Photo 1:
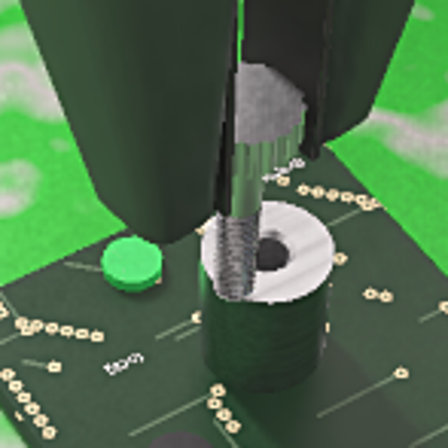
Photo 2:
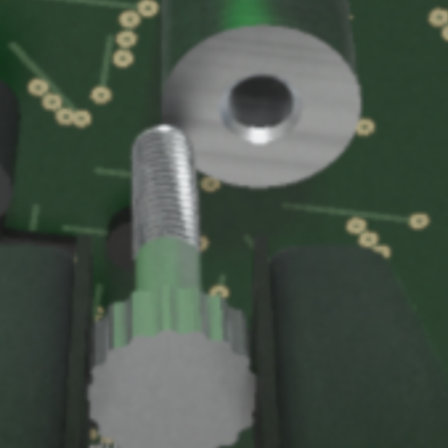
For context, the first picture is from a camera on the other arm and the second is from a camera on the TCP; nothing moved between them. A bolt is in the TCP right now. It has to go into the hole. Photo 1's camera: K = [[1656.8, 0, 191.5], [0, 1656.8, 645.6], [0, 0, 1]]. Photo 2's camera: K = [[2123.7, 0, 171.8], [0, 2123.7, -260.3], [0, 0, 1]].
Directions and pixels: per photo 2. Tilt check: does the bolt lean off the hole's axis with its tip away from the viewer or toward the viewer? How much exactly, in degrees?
0°
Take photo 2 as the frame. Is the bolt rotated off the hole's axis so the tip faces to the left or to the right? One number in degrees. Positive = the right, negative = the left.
-2
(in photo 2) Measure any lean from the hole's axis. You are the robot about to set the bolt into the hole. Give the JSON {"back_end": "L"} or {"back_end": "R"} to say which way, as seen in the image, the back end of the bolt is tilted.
{"back_end": "R"}
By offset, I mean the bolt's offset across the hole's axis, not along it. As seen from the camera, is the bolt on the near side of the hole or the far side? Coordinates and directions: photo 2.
far
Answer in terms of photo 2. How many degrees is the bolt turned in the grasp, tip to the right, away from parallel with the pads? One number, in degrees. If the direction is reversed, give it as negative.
-2
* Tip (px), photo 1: (233,285)
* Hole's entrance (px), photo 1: (267,250)
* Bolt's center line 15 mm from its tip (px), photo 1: (242,162)
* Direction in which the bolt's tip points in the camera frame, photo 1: [-0.03, 0.50, 0.86]
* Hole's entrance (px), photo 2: (260,107)
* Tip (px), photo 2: (163,149)
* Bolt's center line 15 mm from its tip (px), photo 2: (169,315)
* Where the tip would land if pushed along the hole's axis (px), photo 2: (163,134)
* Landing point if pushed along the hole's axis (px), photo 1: (233,297)
